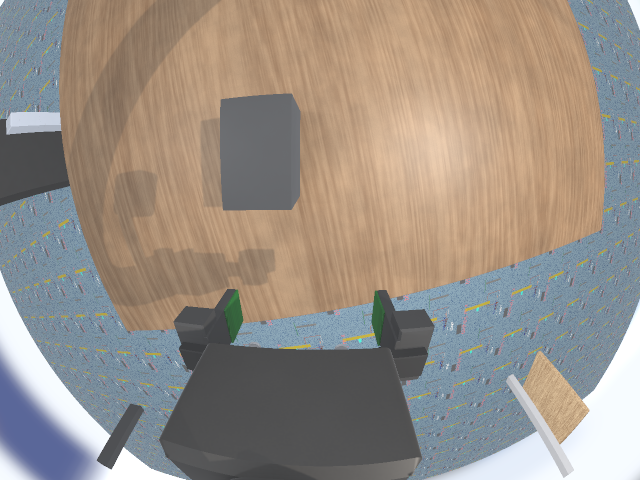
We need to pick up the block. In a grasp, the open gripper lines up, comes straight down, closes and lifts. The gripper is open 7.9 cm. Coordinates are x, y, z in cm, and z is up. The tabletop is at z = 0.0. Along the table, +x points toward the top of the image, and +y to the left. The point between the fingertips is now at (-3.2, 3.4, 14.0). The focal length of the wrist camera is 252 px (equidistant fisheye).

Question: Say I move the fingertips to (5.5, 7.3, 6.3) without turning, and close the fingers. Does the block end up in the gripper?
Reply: Yes.

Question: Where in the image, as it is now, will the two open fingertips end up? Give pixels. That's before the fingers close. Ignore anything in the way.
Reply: (215, 158) and (310, 153)

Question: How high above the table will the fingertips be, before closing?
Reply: 6.3 cm

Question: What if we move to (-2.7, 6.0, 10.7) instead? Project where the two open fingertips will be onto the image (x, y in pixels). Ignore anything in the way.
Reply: (220, 272) and (328, 274)

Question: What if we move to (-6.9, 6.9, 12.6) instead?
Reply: (210, 333) and (314, 339)
